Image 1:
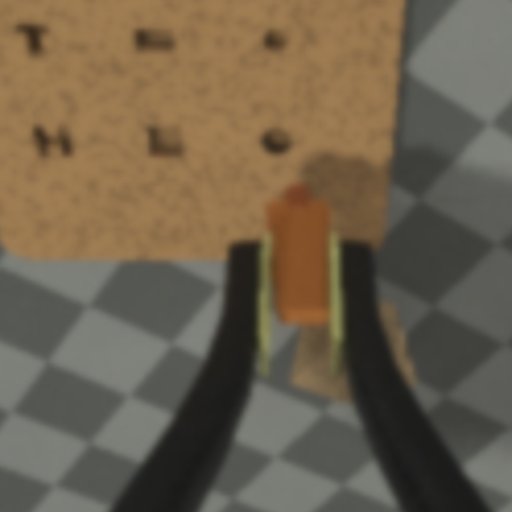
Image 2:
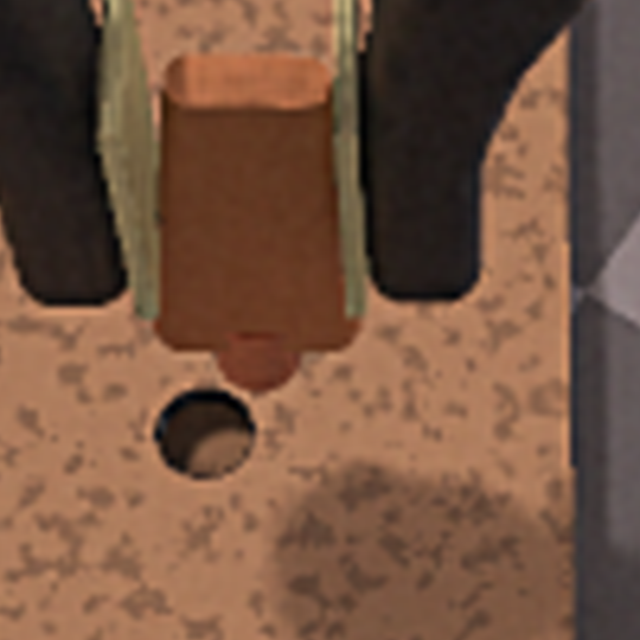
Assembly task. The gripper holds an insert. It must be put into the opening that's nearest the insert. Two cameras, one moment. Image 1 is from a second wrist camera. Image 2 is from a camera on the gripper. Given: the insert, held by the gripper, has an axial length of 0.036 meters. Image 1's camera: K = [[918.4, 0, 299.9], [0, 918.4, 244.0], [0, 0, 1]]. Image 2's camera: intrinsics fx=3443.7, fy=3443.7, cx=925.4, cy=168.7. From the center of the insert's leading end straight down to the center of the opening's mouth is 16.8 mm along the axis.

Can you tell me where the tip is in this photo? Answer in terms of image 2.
(259, 354)

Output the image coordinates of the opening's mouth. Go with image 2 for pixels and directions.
(204, 432)

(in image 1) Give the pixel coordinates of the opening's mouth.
(276, 141)

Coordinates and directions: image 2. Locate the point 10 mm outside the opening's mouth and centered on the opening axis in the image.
(196, 377)

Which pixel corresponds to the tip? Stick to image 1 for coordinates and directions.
(297, 193)

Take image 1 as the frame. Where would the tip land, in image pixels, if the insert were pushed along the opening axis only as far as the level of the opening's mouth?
(296, 146)

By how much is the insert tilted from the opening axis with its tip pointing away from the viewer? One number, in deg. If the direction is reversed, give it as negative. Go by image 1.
+2

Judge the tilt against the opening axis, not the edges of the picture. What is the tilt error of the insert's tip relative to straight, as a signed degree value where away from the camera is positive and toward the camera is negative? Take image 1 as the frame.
+2°

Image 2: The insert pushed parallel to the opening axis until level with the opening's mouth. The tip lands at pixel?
(269, 448)

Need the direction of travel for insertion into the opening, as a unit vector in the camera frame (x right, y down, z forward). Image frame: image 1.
[-0.01, -0.63, 0.78]

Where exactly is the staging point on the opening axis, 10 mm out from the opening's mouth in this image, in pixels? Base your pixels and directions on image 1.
(275, 169)

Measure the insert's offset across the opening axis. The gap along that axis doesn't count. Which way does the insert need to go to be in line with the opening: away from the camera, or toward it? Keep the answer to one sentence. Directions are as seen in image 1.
It needs to go toward the camera.

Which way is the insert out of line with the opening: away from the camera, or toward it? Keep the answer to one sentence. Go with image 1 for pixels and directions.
It is out of line away from the camera.

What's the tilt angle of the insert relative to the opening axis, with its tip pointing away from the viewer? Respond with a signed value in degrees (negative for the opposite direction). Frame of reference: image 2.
-2

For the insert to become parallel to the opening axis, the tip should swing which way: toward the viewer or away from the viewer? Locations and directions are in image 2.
away

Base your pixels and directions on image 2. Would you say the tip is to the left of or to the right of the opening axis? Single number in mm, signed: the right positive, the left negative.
+4

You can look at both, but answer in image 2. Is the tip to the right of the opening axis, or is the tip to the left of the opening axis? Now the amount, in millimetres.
right, 4 mm
